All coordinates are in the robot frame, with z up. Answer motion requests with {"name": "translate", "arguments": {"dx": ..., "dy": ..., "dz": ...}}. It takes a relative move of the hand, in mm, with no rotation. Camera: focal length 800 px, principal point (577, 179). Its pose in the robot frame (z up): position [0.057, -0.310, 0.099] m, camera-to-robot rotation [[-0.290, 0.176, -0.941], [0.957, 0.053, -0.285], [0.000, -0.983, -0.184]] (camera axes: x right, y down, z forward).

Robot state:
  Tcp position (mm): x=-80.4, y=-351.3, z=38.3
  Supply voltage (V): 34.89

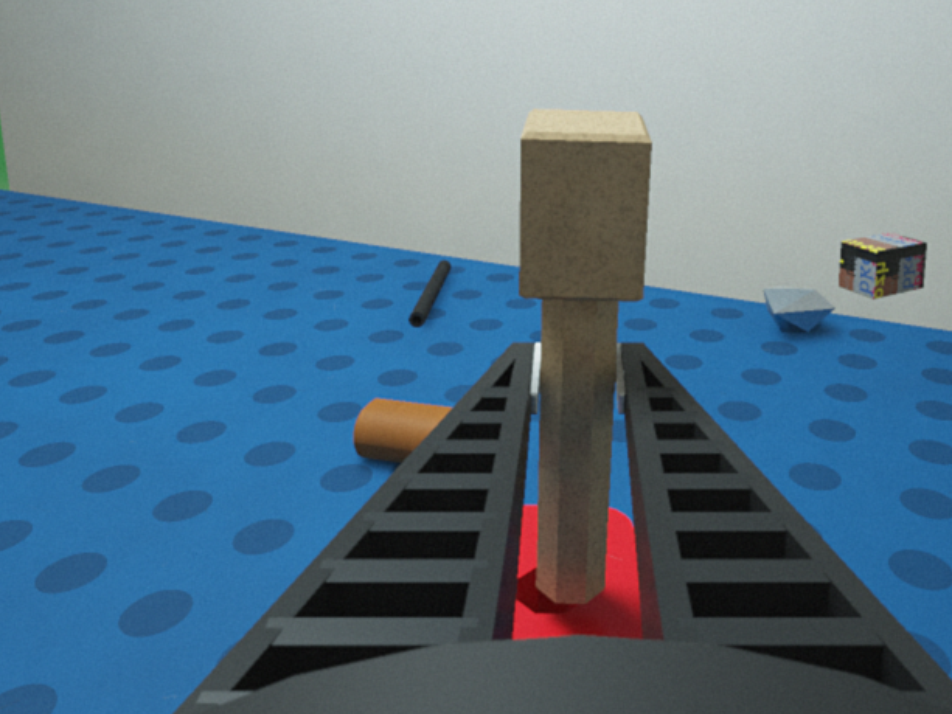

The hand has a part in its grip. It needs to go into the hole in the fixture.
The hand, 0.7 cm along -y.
{"name": "translate", "arguments": {"dx": 0.0, "dy": -7.0, "dz": 0.0}}
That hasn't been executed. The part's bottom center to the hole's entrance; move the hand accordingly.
{"name": "translate", "arguments": {"dx": -3.4, "dy": -5.4, "dz": -6.4}}
